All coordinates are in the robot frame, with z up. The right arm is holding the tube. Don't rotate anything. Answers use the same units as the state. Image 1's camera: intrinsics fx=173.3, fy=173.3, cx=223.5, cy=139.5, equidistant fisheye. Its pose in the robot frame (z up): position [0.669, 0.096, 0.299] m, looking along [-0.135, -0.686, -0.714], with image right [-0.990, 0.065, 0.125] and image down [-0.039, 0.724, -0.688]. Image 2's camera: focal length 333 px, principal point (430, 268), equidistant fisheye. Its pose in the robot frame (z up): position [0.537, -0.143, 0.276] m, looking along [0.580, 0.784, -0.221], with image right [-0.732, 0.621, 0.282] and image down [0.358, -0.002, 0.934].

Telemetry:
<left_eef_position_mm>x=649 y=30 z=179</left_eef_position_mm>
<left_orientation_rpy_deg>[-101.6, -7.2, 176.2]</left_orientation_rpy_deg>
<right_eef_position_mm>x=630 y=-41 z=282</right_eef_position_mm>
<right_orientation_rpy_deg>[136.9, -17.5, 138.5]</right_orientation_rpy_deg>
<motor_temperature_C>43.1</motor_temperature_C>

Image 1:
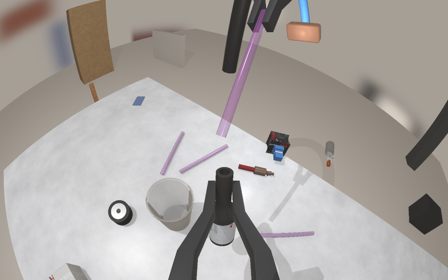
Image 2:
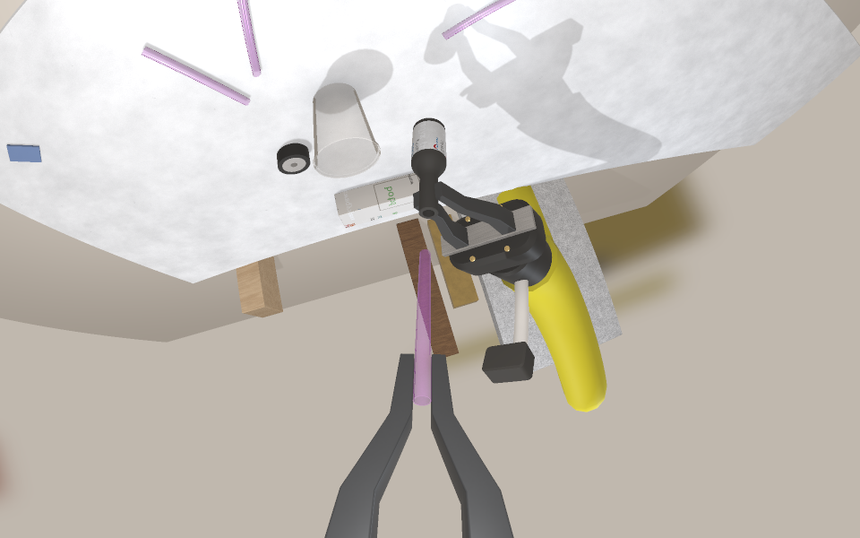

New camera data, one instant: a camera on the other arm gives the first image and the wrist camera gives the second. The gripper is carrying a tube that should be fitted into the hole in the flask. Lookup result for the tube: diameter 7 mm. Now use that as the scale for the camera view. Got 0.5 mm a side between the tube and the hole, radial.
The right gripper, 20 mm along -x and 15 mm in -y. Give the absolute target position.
x=610 y=-56 z=282
